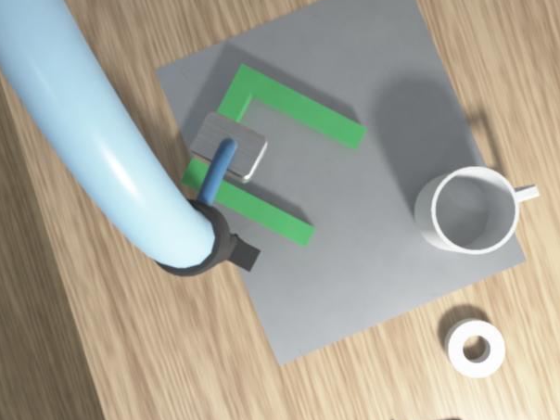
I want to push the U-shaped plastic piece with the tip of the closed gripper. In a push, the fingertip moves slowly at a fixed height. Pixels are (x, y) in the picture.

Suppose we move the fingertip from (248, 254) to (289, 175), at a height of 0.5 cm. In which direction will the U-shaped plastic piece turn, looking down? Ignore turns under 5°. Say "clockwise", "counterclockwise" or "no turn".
counterclockwise
